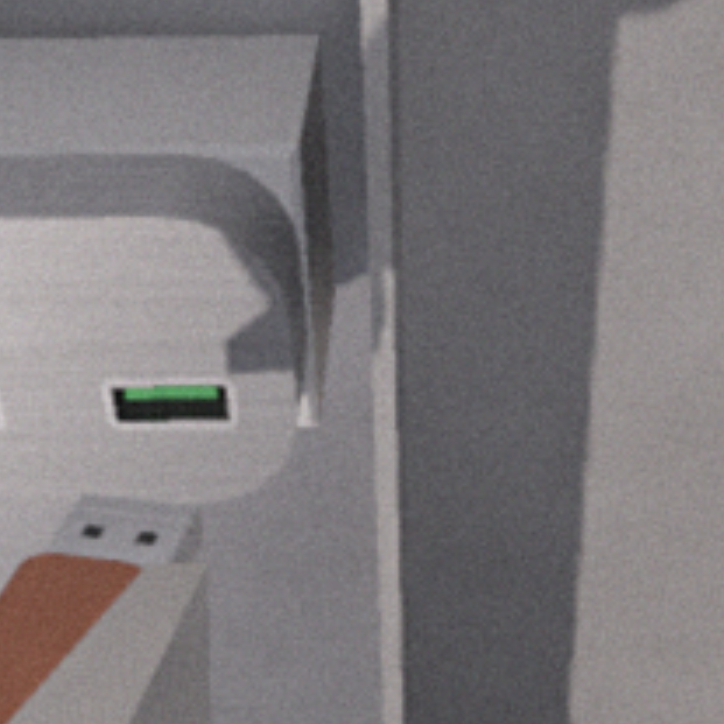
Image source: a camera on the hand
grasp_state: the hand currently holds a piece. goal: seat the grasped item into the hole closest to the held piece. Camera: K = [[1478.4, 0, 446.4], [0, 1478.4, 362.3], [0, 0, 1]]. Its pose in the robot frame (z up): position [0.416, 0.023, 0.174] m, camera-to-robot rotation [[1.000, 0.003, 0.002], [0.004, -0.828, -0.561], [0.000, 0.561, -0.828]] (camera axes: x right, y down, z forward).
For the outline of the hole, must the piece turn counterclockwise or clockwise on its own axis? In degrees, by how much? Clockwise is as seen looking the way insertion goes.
1° counterclockwise
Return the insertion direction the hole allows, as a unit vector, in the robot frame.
[0.00, 0.00, -1.00]
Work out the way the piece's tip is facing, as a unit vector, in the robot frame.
[0.18, -0.02, -0.98]
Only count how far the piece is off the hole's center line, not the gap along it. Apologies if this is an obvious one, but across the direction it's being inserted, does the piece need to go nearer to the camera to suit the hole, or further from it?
nearer
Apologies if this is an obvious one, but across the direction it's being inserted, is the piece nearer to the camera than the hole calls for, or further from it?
further
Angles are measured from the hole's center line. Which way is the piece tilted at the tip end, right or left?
Right
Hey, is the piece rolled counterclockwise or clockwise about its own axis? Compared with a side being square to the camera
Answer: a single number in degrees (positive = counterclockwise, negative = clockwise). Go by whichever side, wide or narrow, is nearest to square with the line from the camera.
29
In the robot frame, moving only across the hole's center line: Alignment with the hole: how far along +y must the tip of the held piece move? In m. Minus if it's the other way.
0.0016
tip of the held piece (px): (143, 516)
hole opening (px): (170, 403)
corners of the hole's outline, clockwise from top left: (109, 385), (226, 384), (230, 421), (115, 422)
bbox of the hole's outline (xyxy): [109, 384, 230, 422]
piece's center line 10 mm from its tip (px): (105, 583)
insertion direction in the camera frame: [0.00, -0.56, 0.83]
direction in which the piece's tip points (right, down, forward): [0.18, -0.53, 0.83]
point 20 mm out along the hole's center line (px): (138, 527)
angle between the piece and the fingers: 27°
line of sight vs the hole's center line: 37°
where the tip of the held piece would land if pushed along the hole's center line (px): (170, 416)
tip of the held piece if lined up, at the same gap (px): (144, 503)
